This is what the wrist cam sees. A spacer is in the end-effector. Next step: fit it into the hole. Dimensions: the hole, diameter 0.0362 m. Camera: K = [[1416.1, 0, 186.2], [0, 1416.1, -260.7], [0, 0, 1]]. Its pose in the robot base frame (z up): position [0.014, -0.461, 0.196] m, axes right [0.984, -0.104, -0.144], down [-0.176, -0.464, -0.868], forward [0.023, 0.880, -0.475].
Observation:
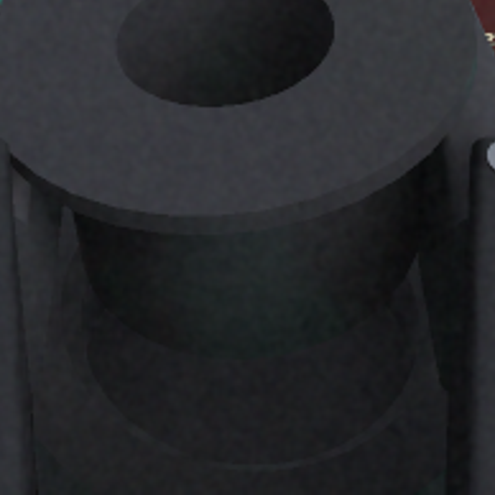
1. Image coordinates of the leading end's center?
[249, 217]
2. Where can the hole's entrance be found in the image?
[249, 296]
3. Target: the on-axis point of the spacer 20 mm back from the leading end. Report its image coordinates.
[227, 57]
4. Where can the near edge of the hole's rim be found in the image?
[247, 451]
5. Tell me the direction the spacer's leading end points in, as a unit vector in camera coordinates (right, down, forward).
[0.12, 0.90, 0.43]
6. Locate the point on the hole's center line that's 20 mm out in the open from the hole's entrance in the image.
[251, 156]
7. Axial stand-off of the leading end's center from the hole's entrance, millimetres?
14.7 mm
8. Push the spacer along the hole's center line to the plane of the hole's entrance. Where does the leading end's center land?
[248, 319]
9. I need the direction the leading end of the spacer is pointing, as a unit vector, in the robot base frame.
[-0.03, -0.05, -1.00]
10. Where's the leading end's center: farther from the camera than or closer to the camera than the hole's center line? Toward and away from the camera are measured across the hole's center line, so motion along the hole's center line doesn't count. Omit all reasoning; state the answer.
closer
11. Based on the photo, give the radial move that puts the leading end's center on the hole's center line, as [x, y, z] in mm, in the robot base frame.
[0.5, 2.9, -0.1]
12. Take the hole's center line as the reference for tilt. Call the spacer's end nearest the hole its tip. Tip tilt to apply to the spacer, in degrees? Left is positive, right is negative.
+6°
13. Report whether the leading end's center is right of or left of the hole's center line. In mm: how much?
left, 0.1 mm
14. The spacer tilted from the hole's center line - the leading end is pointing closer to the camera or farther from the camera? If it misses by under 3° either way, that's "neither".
neither
